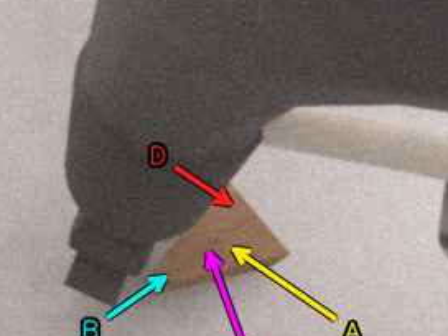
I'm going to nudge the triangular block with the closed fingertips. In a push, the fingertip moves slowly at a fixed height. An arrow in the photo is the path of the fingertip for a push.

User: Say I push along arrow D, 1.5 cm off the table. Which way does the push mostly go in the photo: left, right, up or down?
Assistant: right

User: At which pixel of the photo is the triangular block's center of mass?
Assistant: (212, 243)

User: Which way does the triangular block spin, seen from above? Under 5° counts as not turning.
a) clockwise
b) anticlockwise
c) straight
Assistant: a
